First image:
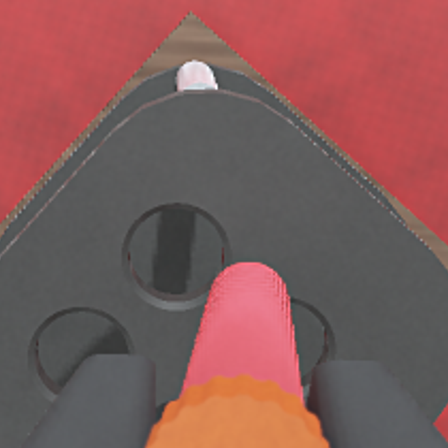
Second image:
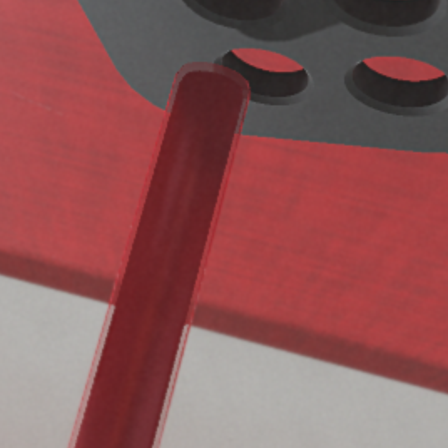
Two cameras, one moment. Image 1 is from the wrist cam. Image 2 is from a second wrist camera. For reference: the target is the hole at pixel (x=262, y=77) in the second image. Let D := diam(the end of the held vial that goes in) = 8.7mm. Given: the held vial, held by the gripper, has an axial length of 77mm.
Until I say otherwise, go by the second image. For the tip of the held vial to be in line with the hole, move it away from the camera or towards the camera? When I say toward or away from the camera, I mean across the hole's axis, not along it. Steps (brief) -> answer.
The second image: tip at (214, 77), hole at (262, 77)
The first image: tip at (248, 300), hole at (176, 257)
Let g be the gap along the axis, d the offset away from the second image's camera, and s the offset to the right in the second image
s ≈ -5.3 mm
In the second image it looks 1.3 mm out along the axis: 0.86 g + 0.52 d + 0.01 s = 1.3
In the first image it looks 5.0 mm out along the axis: 0.22 g - 0.88 d + 0.41 s = 5.0
Solving: g = 5.6 mm, d = -6.7 mm
Answer: Away
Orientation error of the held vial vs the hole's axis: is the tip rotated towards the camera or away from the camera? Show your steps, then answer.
Tip at (214, 77)
30 mm back along its center line: (143, 336)
If it were straight, that would be at (142, 327)
The difference has a component of 10.6 px away from the camera
At about 2.74 px/mm, that's 10.6 / 2.74 = 3.9 mm
Its tail end leans asin(3.9 / 30) = 7° that way, so its tip points towards the camera
Answer: Towards
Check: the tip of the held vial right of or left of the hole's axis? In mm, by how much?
Left, 5.3 mm
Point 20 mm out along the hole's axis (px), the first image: (177, 301)
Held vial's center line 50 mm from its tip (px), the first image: (242, 393)
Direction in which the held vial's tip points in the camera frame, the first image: [0.08, -0.08, 0.99]
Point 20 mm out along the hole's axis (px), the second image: (223, 226)
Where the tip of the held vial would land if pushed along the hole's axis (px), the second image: (226, 37)
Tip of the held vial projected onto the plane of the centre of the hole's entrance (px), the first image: (245, 288)
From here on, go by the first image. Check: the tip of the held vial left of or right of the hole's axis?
Right
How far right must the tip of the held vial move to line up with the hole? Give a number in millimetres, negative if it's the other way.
-7.8
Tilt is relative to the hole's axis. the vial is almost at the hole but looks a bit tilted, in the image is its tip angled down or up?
its tip is angled down.
